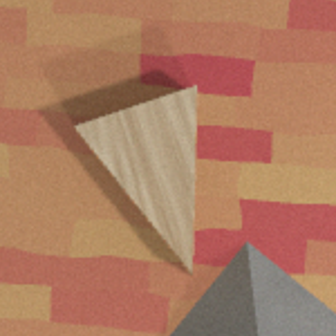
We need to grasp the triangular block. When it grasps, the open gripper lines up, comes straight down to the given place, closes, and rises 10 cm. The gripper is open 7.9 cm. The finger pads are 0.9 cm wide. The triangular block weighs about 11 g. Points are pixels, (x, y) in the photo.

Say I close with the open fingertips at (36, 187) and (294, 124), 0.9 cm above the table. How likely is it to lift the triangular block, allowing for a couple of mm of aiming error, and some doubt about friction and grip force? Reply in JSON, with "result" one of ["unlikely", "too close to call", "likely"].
{"result": "likely"}
